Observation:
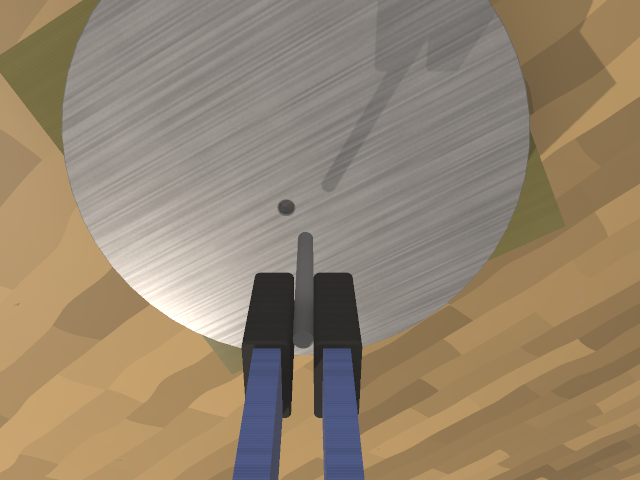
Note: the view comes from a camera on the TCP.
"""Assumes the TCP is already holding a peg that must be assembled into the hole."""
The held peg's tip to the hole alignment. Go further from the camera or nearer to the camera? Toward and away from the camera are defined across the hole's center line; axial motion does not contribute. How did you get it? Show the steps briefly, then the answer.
Tip at (305, 238), hole at (286, 207)
Gap along the axis ≈ 13.4 mm
Pushed straight in, it lands at (305, 222)
Its miss has a component of 13.6 px further from the camera
Scale that way ≈ 2.56 px/mm
Offset = 13.6 / 2.56 = 5.3 mm
Final answer: nearer
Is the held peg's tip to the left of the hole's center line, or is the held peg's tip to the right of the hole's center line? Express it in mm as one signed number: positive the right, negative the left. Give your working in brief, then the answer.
Tip at (305, 238), hole at (286, 207)
Gap along the axis ≈ 13.4 mm
Pushed straight in, it lands at (305, 222)
Its miss has a component of 20.4 px to the right
Scale that way ≈ 2.79 px/mm
Offset = 20.4 / 2.79 = 7.3 mm
Final answer: 7.3
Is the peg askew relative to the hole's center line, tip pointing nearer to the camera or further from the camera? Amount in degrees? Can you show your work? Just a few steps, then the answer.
If it were straight, the peg would be seen about 26° from end-on
It's seen about 26° from end-on
Its back end leans 26 - 26 = 0°
Final answer: 0°
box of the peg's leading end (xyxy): [297, 231, 313, 245]
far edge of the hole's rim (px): (286, 215)
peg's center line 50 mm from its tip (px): (303, 324)
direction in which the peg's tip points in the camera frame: [0.00, -0.44, 0.90]
